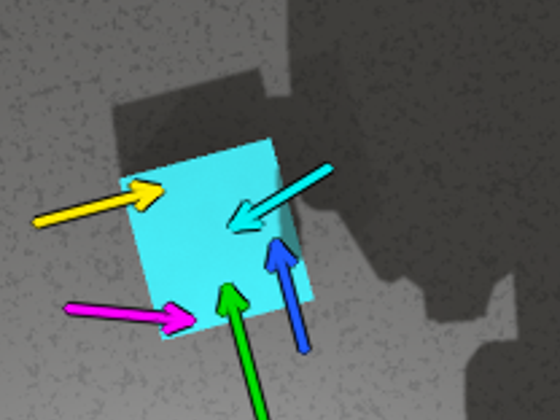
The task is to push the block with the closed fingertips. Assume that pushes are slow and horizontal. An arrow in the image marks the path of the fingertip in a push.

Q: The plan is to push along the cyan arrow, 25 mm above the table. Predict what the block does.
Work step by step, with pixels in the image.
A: The push goes from (328, 168) to (234, 226).
In the image, it goes mostly left.
The center of mass is at (214, 237).
The push's line passes through the center of mass.
Pushing left, through the center of mass, slides it with almost no turn.
Answer: It slides along with almost no turn.
